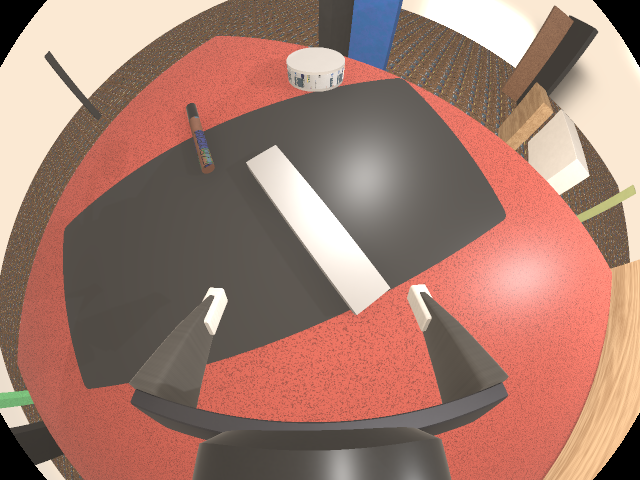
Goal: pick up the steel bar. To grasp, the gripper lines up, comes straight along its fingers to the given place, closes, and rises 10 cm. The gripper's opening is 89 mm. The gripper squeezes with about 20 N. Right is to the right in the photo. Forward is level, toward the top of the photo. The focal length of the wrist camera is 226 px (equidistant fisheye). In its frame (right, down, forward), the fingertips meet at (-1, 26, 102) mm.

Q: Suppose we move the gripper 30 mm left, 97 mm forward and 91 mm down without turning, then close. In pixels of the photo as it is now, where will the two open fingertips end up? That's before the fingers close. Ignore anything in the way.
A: (243, 199) and (332, 196)

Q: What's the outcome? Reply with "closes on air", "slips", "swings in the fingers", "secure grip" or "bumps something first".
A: slips
